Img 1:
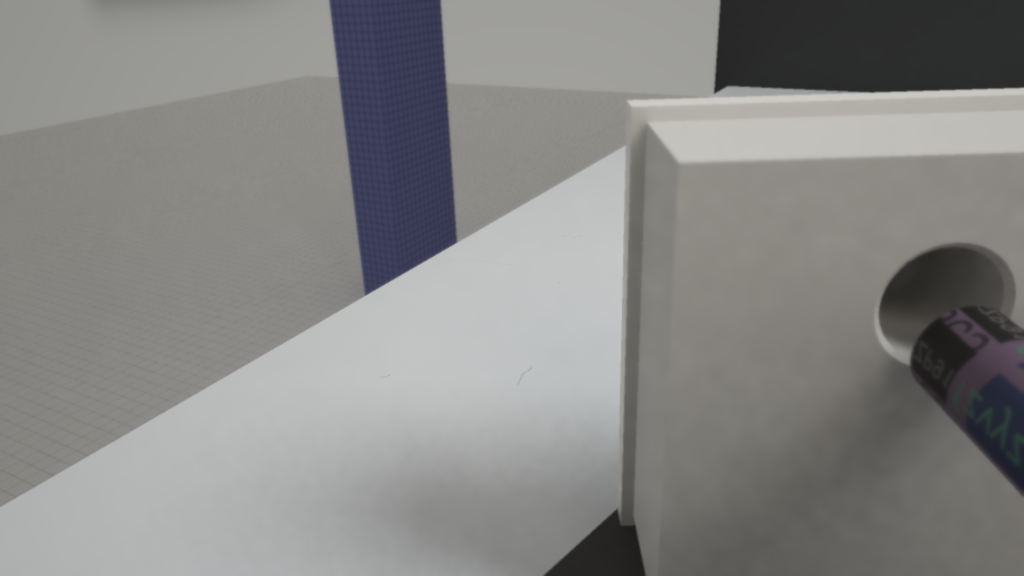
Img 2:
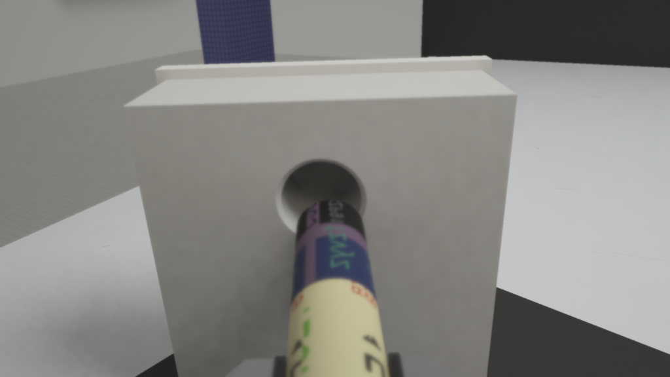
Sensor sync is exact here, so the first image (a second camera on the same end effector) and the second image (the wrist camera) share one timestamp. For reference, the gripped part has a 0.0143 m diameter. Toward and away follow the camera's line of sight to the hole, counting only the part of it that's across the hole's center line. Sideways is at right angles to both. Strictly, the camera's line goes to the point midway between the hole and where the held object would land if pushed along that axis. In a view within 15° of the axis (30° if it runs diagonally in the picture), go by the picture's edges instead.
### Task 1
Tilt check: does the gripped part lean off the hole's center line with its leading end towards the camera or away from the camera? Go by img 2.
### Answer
Towards
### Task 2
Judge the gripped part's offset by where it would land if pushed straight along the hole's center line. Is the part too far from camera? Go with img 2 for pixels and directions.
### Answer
Yes
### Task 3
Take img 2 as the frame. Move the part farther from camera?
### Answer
No
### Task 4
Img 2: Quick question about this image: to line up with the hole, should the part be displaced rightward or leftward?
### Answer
It should be displaced leftward.
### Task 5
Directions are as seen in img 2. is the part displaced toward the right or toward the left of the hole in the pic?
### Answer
toward the right
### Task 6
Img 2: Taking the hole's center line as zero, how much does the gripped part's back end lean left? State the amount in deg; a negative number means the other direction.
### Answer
-2.6
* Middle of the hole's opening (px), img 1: (944, 307)
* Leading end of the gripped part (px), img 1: (960, 349)
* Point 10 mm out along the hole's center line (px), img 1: (985, 341)
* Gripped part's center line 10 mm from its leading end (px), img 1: (1005, 391)
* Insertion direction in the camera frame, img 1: [0.00, -0.39, 0.92]
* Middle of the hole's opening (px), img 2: (321, 201)
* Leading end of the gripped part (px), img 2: (330, 229)
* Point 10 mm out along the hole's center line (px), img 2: (319, 223)
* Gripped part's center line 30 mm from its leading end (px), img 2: (334, 328)
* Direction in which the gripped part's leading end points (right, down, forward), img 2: [-0.05, -0.43, 0.90]
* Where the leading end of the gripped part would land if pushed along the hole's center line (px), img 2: (330, 223)
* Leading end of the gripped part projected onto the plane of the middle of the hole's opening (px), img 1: (950, 340)
